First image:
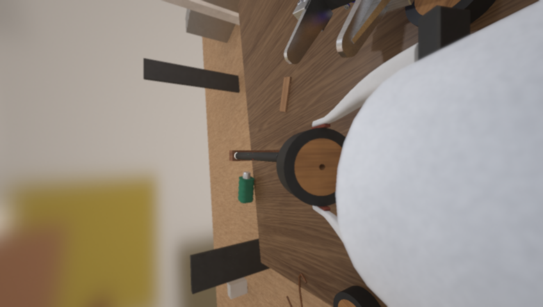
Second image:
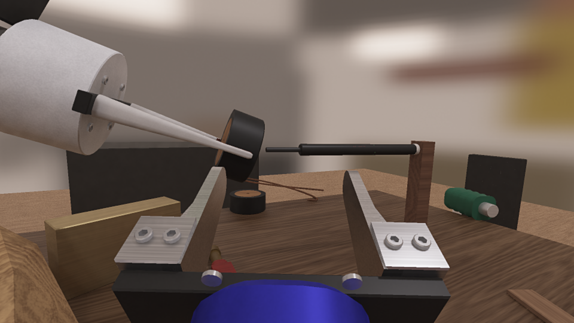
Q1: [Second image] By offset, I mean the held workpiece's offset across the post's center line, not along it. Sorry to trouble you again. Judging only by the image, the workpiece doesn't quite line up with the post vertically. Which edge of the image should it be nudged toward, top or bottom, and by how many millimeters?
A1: Top, 1.1 mm
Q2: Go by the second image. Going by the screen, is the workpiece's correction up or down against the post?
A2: The correction is up on the screen.
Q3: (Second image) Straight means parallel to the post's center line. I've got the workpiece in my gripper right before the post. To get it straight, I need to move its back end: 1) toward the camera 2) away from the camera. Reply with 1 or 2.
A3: 2
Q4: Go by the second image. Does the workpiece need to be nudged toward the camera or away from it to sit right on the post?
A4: Toward it
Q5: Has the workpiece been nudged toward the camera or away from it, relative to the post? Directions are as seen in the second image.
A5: Away from it
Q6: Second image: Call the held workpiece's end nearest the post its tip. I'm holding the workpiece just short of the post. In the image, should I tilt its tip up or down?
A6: Up
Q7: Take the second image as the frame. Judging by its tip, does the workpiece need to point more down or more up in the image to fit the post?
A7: up
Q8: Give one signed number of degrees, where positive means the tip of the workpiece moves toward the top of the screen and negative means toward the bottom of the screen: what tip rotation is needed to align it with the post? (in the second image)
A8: 19
